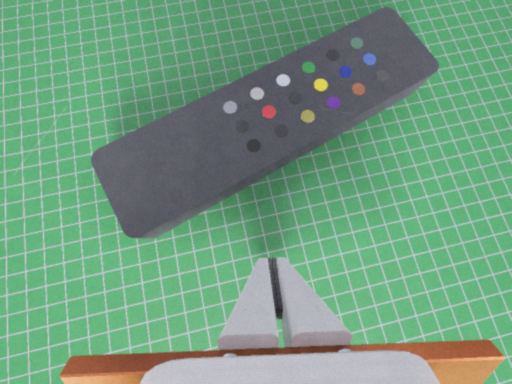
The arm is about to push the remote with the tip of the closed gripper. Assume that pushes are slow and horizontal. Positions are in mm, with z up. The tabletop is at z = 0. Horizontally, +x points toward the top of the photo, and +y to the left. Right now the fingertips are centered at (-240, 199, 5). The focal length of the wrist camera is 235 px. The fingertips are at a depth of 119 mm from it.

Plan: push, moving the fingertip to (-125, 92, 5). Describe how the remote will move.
It slides along with almost no turn.

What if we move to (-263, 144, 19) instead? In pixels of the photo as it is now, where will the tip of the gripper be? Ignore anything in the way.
(400, 321)
